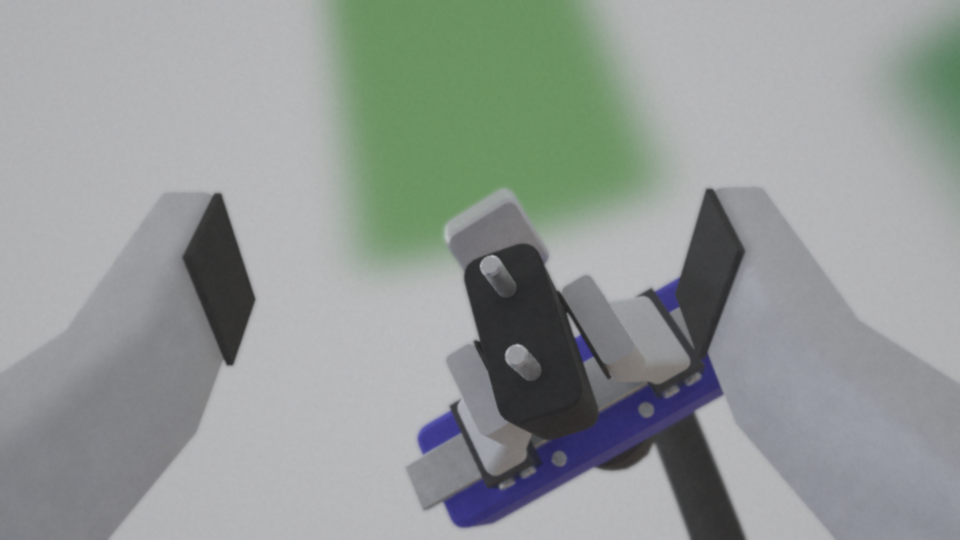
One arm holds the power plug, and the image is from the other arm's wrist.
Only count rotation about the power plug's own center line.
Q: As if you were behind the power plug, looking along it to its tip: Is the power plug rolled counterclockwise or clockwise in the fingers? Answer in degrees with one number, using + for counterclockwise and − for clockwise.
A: 12
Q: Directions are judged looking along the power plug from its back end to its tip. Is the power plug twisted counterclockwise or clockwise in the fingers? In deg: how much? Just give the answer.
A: Counterclockwise, 12°
